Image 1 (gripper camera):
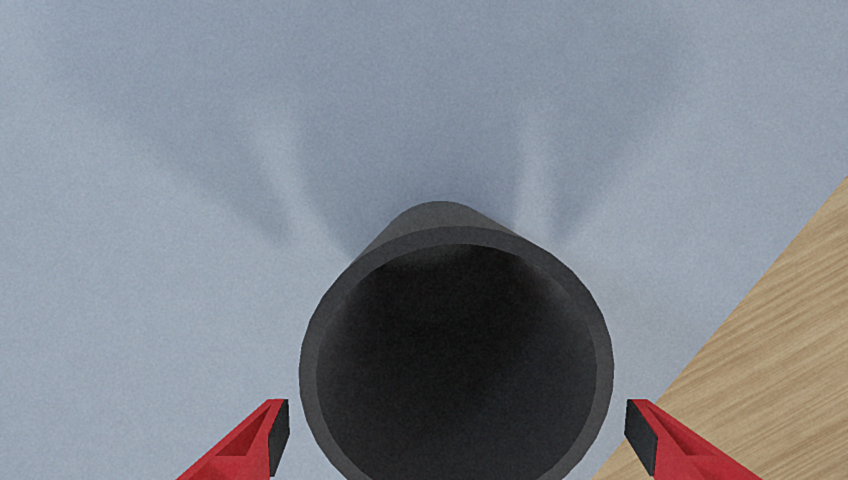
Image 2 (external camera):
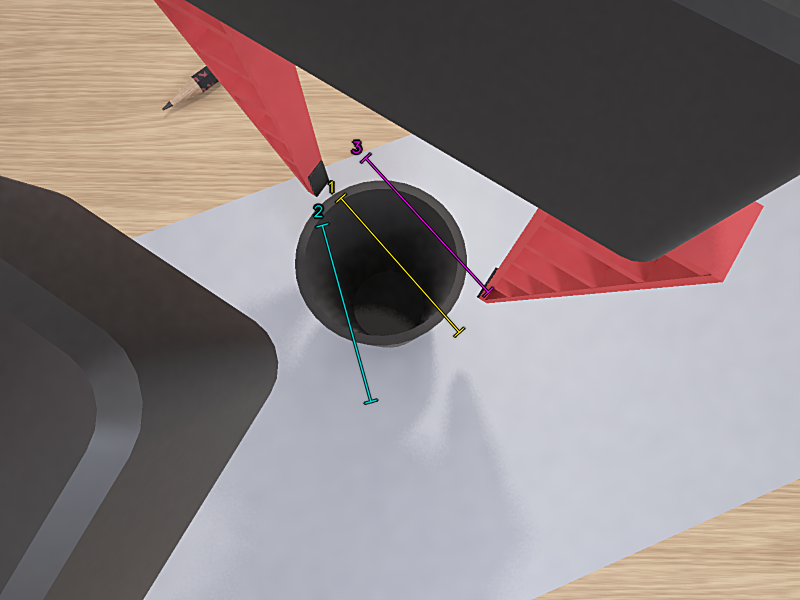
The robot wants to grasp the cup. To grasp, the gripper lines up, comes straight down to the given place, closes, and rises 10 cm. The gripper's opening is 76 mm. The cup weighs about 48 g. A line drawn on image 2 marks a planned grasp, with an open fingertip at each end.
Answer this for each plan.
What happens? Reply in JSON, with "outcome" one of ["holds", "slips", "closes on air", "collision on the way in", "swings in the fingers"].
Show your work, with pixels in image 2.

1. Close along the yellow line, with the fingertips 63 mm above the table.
Open fingertips: (340, 198) and (459, 332)
Way in: clear.
The fingers overlap it by 23 mm from their tips.
Width at the pads: 60 mm
Once gripped, the pads press on it about 10° from head-on.
Weight: about 48 g
Center of mass: (385, 288), 9 mm horizontally from the middle of where it's gripped
The pads can hold that.
Answer: {"outcome": "holds"}
